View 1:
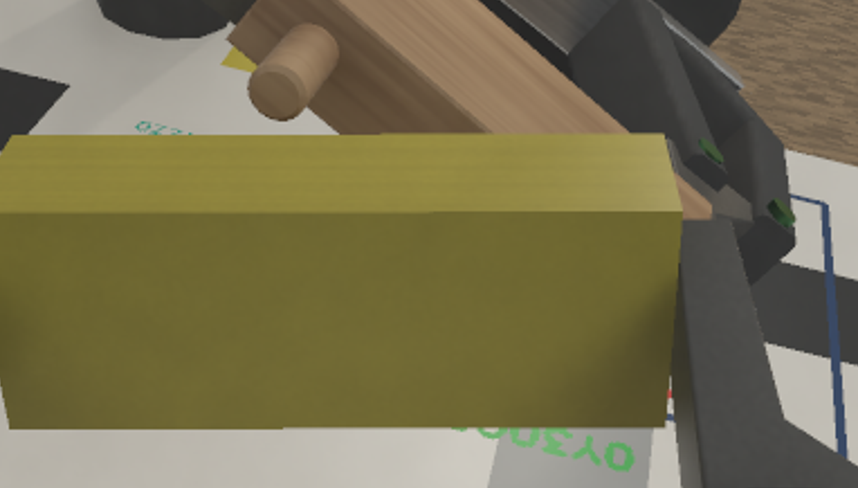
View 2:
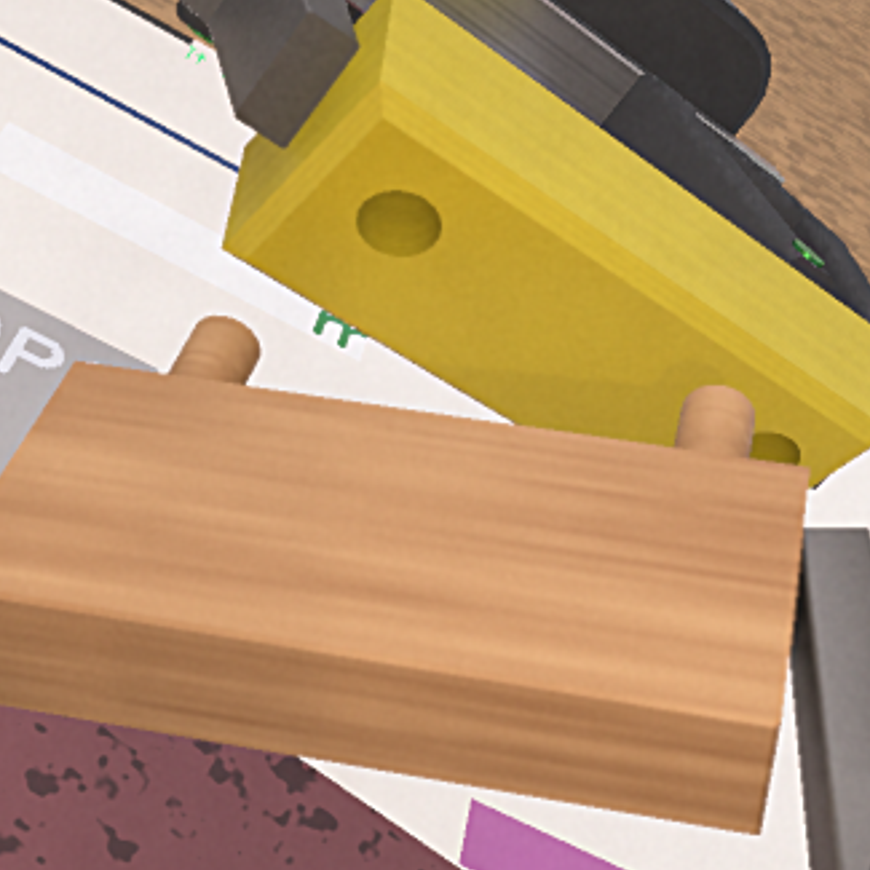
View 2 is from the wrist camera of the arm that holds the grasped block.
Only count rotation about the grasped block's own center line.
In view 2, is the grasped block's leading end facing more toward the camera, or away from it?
Away

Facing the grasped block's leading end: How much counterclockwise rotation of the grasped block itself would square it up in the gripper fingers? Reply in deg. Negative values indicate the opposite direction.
-2
